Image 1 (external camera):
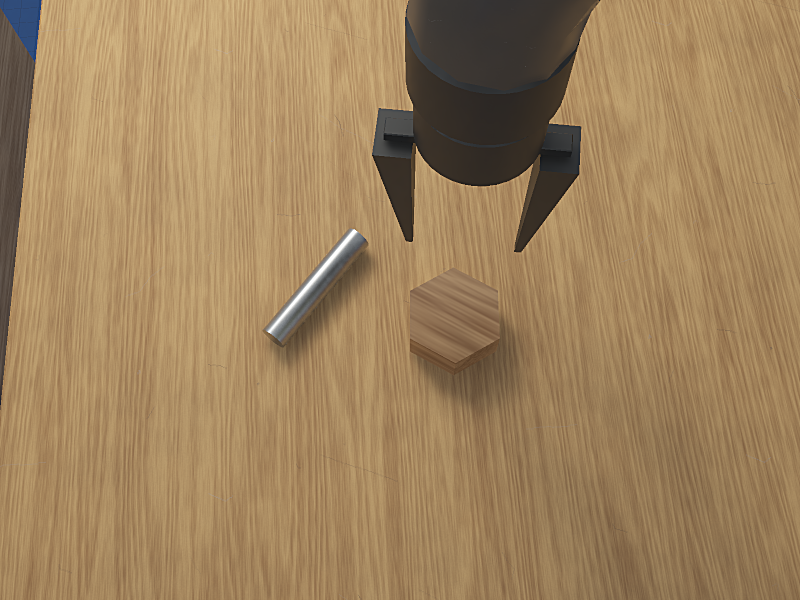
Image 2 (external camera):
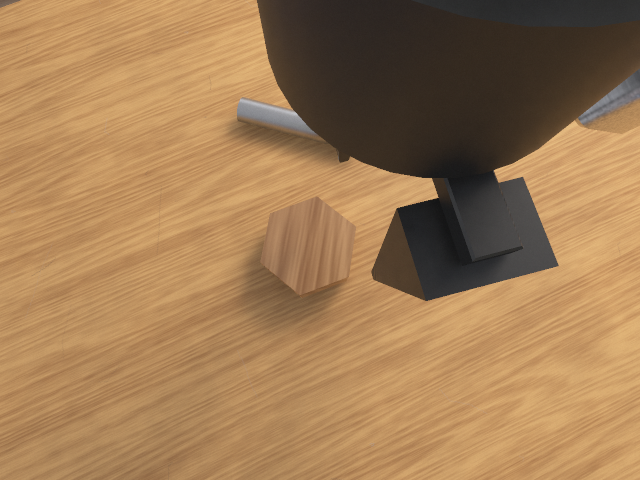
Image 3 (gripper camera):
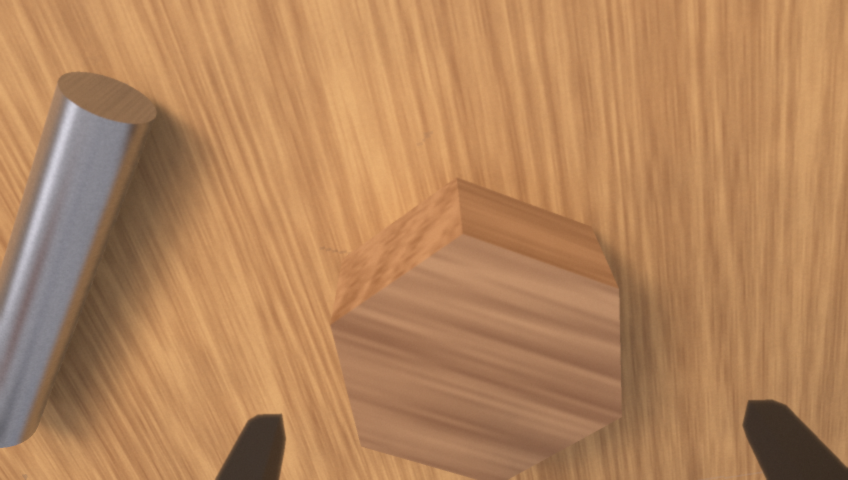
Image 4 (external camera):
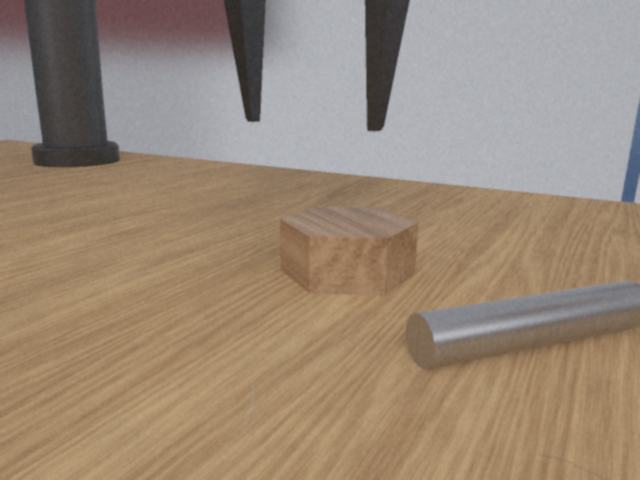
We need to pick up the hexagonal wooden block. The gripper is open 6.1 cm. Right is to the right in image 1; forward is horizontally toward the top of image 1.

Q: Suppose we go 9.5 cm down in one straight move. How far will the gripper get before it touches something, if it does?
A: About 7.1 cm
